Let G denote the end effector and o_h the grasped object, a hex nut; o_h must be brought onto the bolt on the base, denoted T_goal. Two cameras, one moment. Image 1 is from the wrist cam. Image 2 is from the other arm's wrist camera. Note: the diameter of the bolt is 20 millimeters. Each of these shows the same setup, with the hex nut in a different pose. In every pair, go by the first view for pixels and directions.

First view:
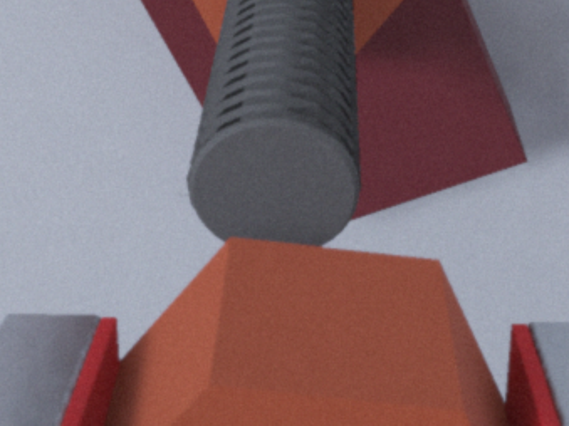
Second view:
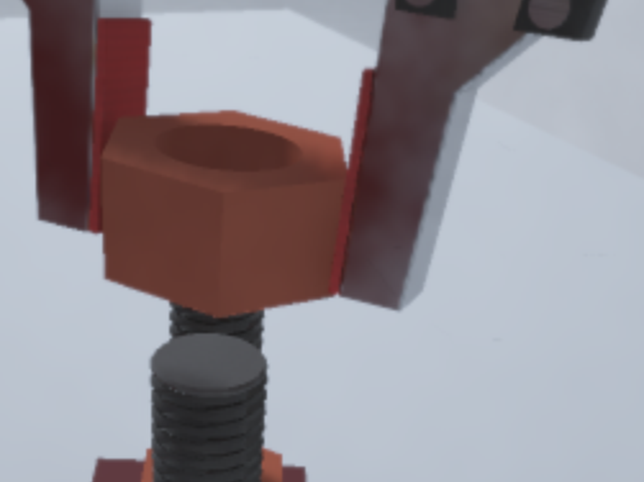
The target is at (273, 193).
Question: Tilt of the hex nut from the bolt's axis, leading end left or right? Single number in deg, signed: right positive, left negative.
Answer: 0
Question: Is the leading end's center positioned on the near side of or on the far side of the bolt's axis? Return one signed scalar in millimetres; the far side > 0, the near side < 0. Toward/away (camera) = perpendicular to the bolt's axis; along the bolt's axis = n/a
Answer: 6
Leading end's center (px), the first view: (313, 379)

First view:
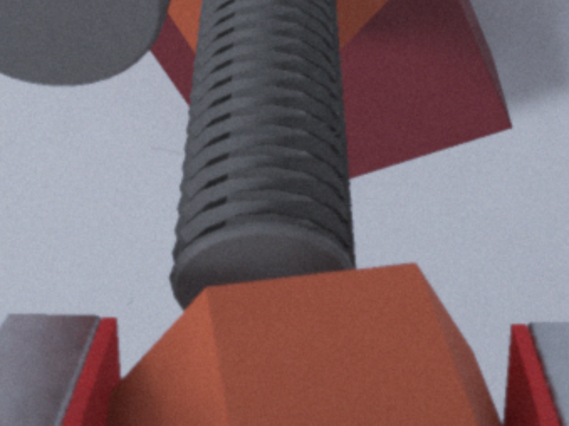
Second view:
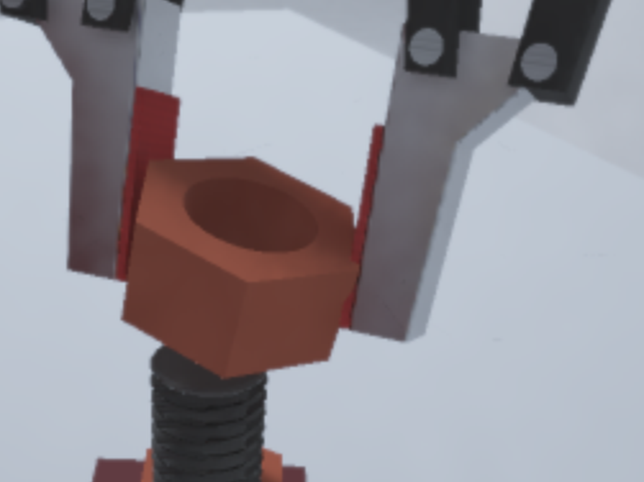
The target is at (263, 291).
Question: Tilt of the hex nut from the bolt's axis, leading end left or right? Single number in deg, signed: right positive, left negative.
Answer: -12
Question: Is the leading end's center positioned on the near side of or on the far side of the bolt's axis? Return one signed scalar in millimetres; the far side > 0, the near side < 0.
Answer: -1
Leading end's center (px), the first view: (293, 375)

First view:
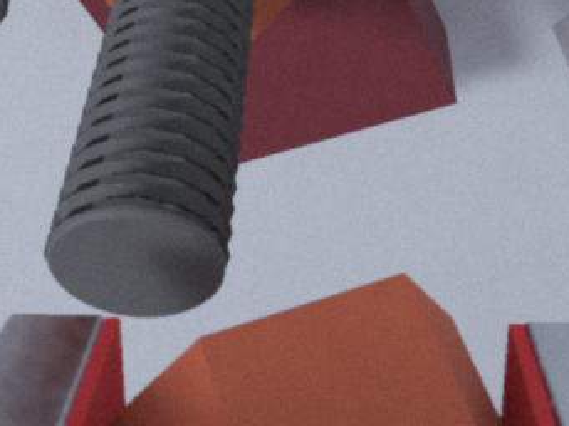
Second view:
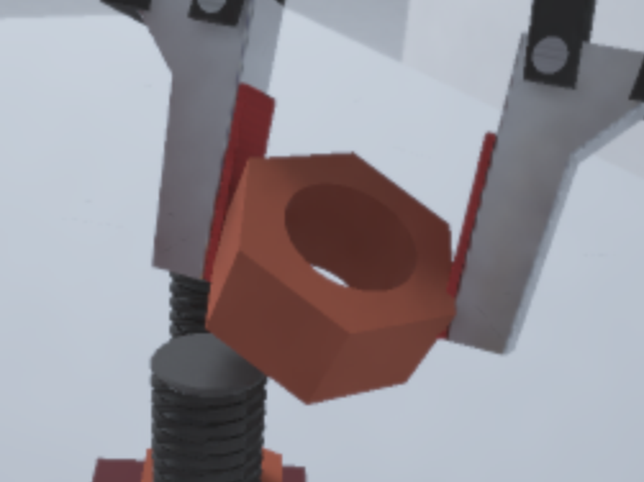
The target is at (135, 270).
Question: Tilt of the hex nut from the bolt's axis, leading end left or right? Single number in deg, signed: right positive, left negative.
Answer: -24
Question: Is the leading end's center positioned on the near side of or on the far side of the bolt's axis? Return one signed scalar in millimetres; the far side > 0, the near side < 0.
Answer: -4
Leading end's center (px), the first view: (281, 371)

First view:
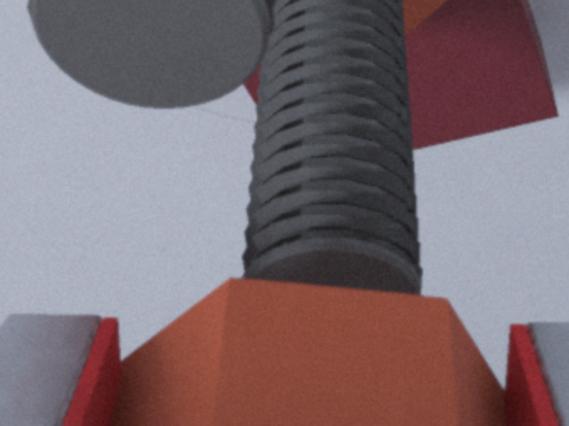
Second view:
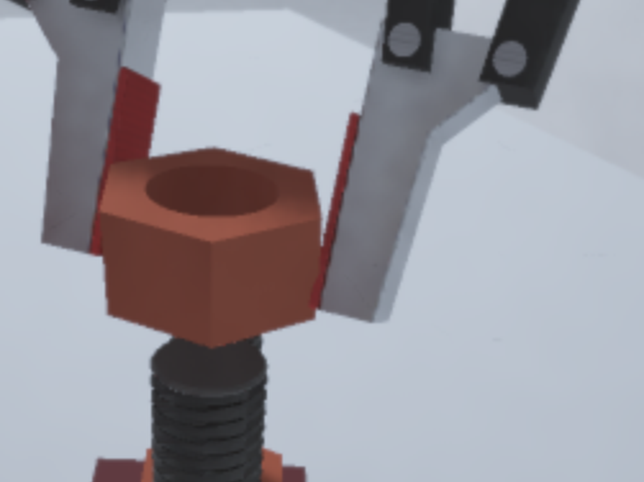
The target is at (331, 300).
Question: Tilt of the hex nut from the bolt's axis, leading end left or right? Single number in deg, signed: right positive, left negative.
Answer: 1
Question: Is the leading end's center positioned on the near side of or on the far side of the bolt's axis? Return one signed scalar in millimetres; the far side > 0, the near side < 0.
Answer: -4
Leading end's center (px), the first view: (316, 374)
